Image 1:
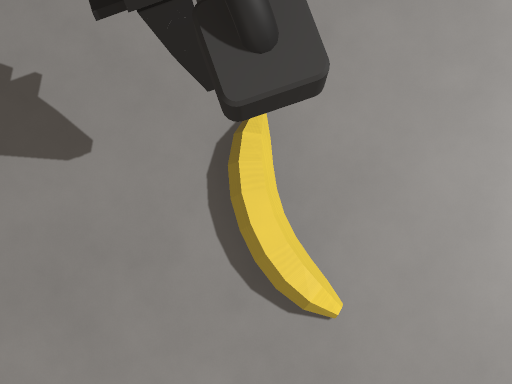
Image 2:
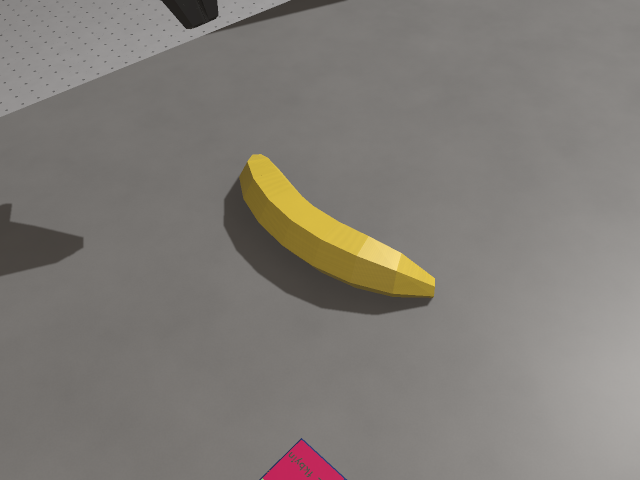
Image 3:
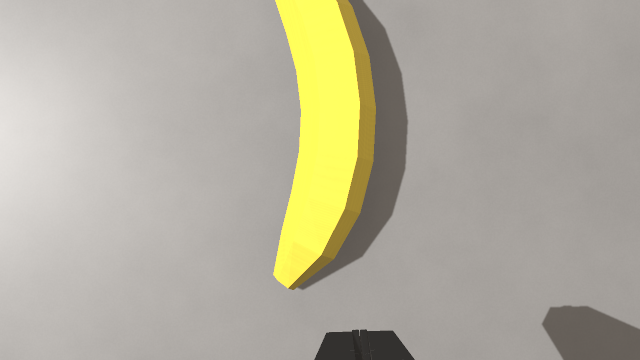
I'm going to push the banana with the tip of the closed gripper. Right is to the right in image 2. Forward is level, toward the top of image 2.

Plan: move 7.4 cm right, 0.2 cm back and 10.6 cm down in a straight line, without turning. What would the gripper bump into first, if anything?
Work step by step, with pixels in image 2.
Path of the gripper's tip: [203, 24] to [343, 176]
Height above the table: 11.4 cm to 0.8 cm
Nothing is in the way.
Answer: Nothing
